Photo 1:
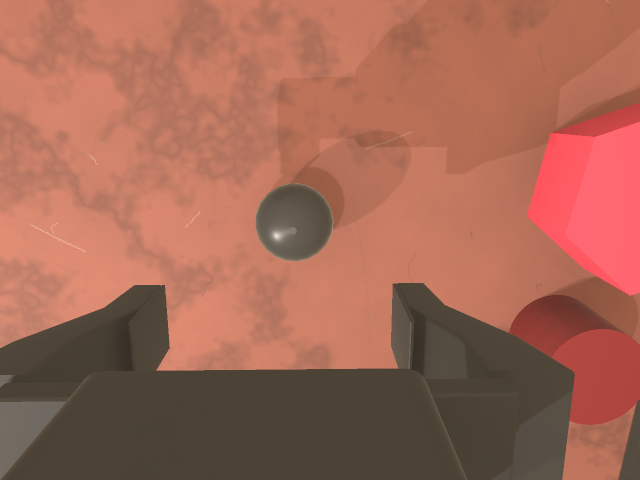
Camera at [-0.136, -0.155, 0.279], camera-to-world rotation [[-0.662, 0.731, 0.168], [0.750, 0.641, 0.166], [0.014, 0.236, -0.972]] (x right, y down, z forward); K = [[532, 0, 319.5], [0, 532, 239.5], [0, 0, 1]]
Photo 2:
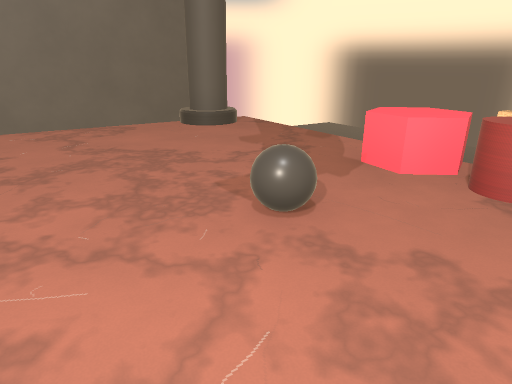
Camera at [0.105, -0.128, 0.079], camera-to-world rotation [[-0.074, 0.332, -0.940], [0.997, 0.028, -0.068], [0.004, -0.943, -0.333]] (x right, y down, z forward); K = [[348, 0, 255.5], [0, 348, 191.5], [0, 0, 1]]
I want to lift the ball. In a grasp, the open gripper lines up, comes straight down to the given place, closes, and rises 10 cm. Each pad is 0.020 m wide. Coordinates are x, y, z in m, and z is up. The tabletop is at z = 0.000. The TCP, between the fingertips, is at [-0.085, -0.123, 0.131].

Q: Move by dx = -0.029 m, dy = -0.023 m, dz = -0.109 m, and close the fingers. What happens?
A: The fingers miss it, and close on air.
